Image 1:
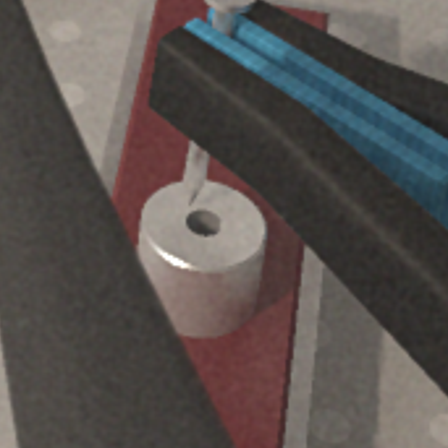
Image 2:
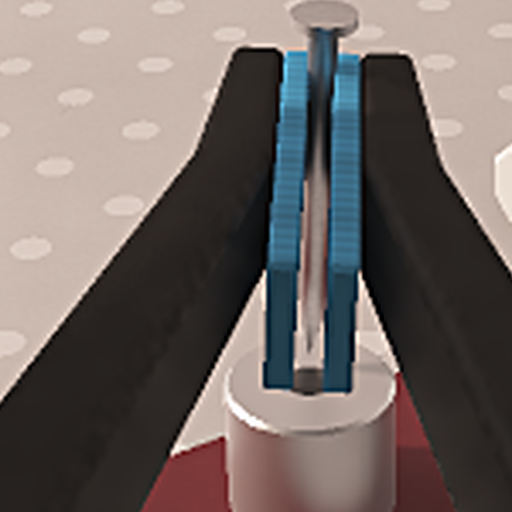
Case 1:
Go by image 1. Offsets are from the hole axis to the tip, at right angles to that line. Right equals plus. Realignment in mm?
2 mm
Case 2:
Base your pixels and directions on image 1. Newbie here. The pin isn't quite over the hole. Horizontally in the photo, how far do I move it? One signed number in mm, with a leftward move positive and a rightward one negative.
-2 mm
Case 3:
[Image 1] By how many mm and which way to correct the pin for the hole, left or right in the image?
2 mm right
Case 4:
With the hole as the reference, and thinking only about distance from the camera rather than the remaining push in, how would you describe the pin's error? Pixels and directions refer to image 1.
Further from the camera than the target
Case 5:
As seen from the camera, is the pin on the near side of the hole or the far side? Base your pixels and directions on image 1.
far
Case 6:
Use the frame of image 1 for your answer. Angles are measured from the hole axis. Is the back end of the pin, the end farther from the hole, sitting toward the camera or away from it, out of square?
Away from it
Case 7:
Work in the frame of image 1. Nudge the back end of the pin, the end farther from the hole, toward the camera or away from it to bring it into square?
Toward the camera
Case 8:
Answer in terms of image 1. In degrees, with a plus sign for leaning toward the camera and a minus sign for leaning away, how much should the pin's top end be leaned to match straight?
+3°
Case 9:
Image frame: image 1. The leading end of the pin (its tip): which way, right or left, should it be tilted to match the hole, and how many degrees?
Right, 2°
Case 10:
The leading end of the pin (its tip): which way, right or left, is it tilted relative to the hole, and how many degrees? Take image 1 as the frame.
Left, 2°
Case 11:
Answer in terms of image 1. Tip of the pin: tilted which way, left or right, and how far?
2° to the left
